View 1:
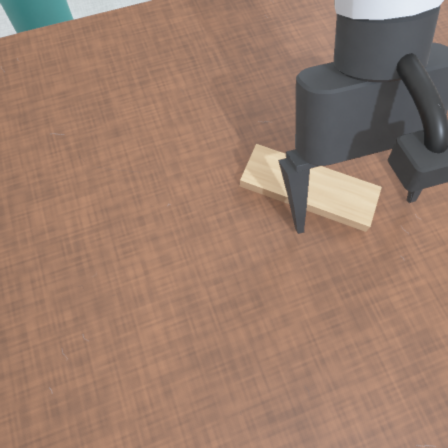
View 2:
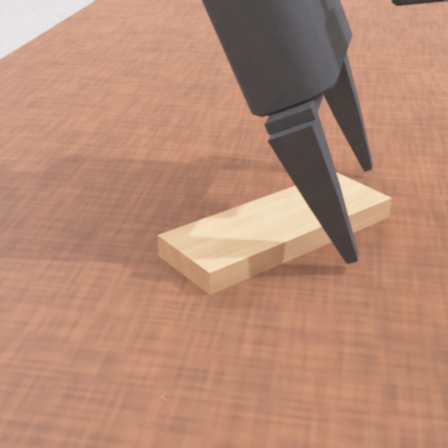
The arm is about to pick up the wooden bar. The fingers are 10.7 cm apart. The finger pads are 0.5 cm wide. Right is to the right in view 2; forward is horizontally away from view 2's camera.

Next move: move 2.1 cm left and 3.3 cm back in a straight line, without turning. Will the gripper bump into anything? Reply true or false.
true
